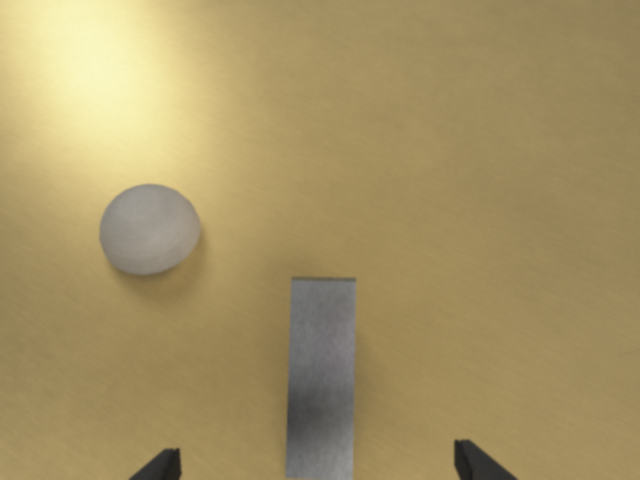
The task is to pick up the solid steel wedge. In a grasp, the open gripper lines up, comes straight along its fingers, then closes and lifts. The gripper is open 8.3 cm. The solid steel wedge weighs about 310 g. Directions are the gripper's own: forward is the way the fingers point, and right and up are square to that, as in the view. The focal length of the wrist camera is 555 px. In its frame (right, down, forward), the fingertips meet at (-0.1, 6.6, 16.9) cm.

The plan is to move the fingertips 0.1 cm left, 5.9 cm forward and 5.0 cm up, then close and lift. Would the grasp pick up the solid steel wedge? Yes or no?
No

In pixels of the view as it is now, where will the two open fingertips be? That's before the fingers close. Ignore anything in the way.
(206, 261) and (416, 254)

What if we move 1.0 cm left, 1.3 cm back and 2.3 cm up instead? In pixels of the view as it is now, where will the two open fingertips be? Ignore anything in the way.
(127, 411) and (431, 402)

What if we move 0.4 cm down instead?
(182, 471) and (453, 463)
